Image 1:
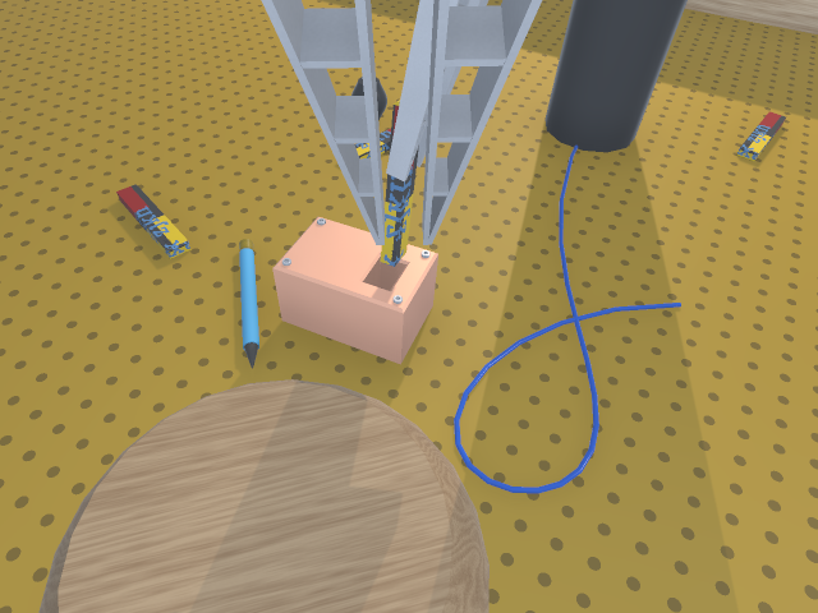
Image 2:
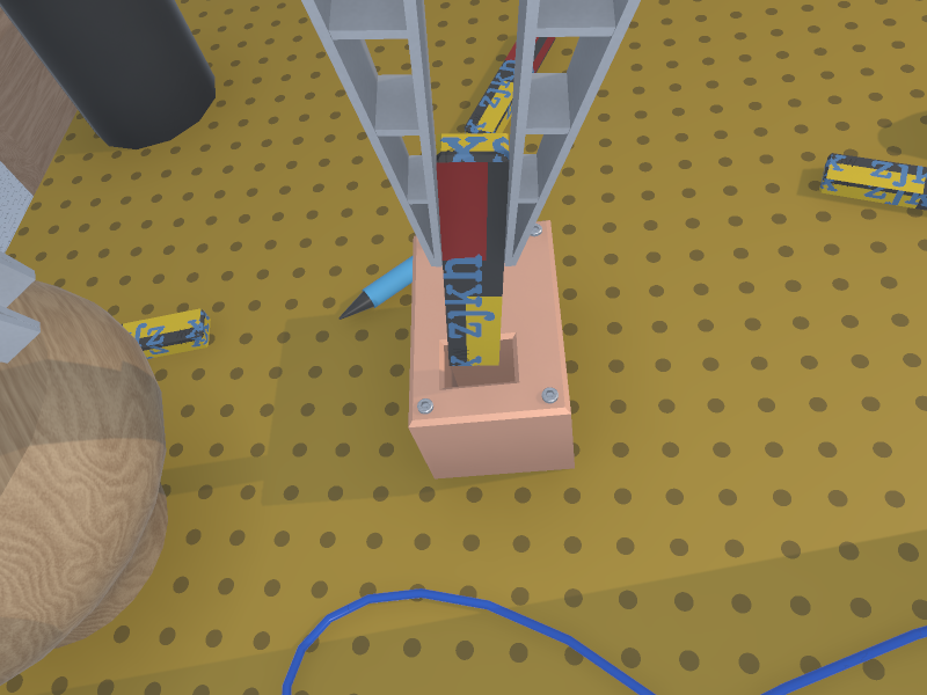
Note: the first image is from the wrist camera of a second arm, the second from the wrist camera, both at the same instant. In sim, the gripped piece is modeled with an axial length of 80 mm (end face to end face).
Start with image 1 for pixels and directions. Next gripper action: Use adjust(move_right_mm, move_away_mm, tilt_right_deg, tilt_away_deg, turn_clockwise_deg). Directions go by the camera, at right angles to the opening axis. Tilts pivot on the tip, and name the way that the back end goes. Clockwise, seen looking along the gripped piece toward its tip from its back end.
adjust(-4.2, 1.7, -3, -7, -1)
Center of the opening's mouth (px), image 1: [384, 271]
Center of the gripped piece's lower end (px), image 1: [393, 258]
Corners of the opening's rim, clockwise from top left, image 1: [380, 254], [406, 262], [389, 289], [362, 280]
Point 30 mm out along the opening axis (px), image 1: [385, 225]
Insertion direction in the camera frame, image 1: [-0.03, 0.68, 0.73]
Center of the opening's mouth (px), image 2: [478, 360]
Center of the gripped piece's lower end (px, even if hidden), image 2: [473, 355]
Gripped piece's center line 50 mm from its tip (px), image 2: [473, 243]
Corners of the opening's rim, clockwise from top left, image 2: [443, 343], [511, 336], [514, 379], [443, 385]
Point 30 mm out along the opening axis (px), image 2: [462, 304]
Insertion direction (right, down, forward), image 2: [0.16, 0.52, 0.84]
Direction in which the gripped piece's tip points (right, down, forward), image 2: [0.02, 0.53, 0.85]
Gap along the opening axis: 10.4 mm
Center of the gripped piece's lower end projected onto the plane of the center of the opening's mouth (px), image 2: [478, 373]
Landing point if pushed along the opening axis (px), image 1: [392, 273]
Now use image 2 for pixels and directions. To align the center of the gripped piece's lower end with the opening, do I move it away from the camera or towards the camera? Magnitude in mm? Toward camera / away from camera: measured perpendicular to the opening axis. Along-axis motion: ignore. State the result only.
Away, 4.4 mm
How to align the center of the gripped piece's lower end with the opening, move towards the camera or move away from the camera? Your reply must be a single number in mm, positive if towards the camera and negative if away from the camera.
-4.4
